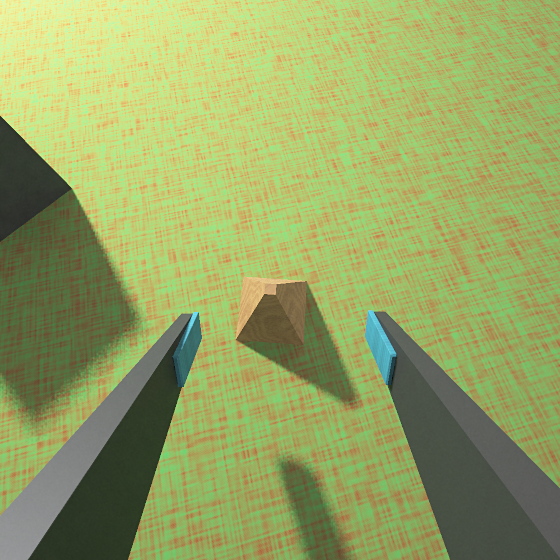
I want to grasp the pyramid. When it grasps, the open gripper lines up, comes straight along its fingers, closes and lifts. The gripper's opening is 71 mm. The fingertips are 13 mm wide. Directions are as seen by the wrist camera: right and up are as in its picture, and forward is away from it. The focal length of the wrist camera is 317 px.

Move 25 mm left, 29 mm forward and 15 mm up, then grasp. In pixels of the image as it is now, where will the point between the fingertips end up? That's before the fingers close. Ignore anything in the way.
(235, 286)

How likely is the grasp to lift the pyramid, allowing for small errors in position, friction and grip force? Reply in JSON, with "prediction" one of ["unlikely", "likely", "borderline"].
{"prediction": "likely"}
